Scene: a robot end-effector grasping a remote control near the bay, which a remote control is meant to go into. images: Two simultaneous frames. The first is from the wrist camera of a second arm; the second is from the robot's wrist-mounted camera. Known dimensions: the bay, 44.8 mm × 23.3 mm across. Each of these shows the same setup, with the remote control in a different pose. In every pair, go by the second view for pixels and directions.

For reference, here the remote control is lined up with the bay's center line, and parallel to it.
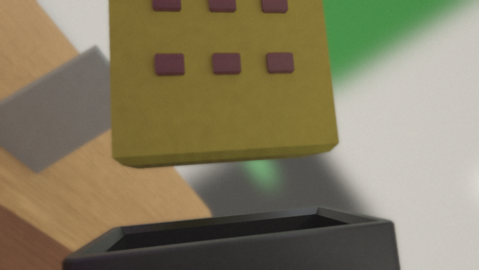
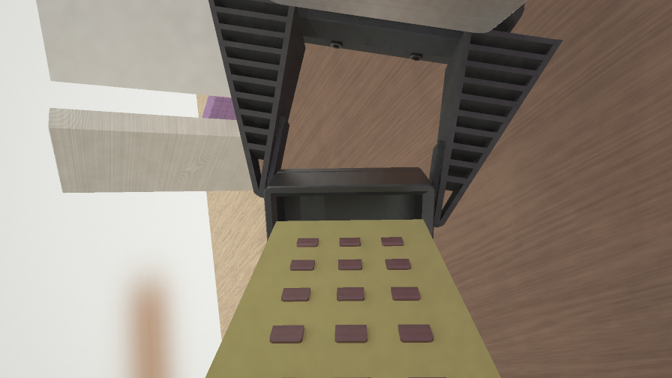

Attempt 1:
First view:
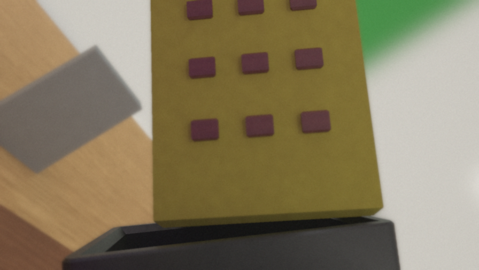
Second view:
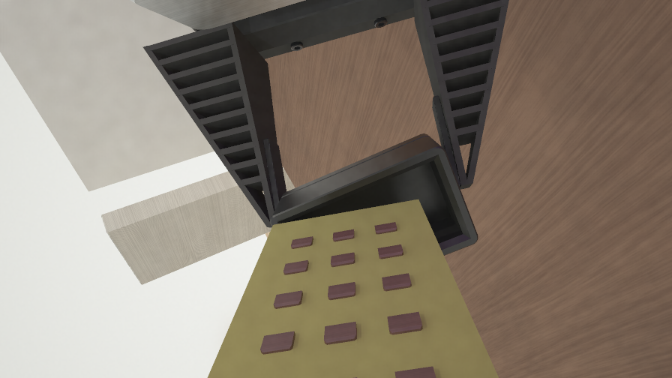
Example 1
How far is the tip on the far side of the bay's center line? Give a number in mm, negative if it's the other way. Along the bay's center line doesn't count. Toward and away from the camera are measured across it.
+2.2

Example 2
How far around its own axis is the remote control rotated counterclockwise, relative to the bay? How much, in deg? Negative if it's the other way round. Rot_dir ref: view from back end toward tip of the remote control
-13

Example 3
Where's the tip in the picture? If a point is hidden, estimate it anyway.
(351, 240)

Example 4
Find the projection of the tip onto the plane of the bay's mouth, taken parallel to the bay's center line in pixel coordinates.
(351, 239)

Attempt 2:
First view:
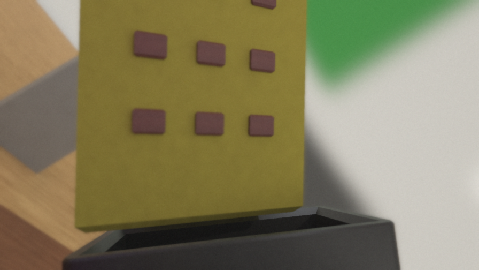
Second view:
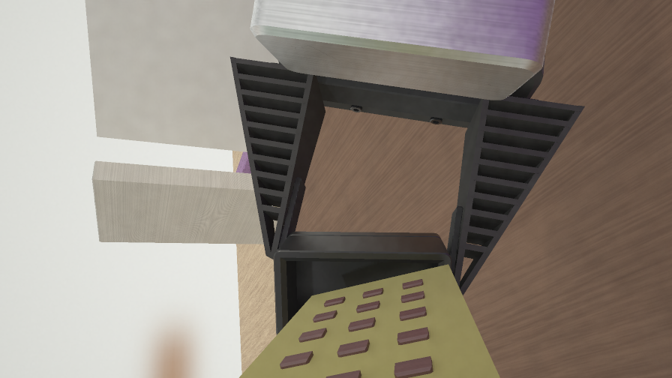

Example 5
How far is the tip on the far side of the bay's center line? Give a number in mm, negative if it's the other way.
+0.9

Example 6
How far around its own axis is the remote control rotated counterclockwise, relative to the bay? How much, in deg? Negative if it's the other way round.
+15

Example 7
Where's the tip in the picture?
(387, 310)

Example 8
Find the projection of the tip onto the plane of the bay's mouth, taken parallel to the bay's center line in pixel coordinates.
(386, 306)

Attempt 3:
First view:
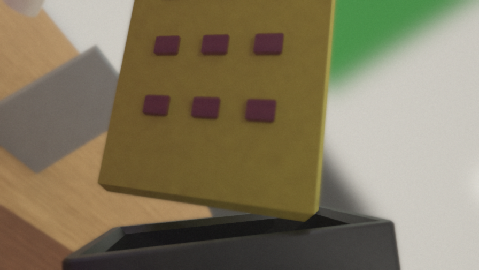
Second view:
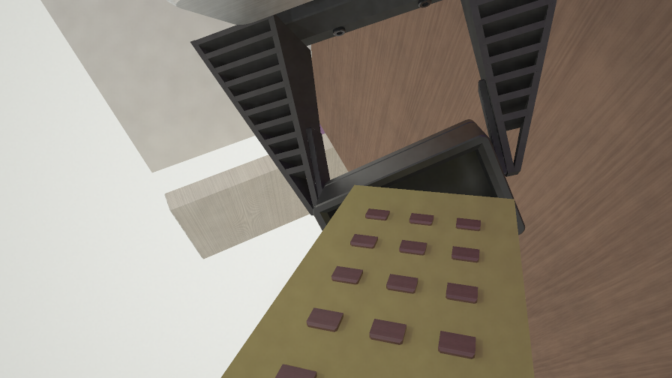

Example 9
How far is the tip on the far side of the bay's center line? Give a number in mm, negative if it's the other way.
-1.2

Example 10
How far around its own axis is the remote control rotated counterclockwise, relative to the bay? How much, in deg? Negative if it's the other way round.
-25

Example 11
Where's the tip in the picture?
(429, 221)

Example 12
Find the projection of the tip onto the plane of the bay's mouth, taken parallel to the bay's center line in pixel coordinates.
(428, 214)

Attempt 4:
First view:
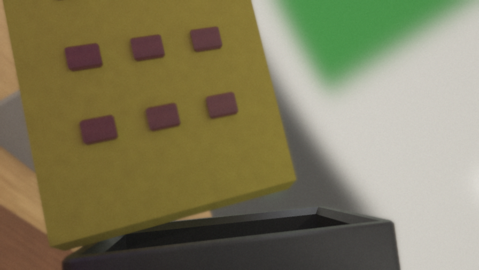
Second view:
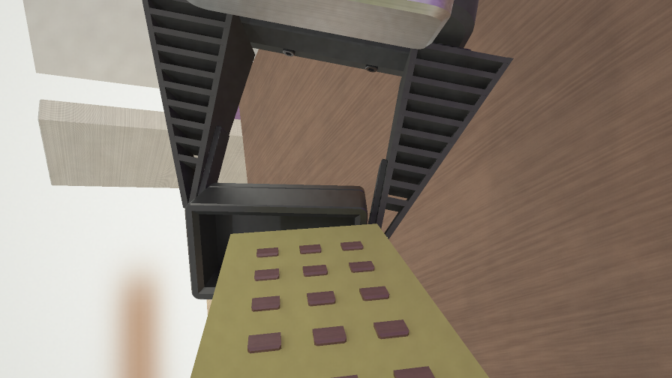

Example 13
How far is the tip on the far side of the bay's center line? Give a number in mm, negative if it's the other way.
-3.4

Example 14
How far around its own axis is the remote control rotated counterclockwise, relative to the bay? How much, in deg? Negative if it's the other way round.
+2

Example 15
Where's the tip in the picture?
(306, 258)

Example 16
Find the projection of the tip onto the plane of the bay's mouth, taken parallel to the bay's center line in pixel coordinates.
(307, 253)
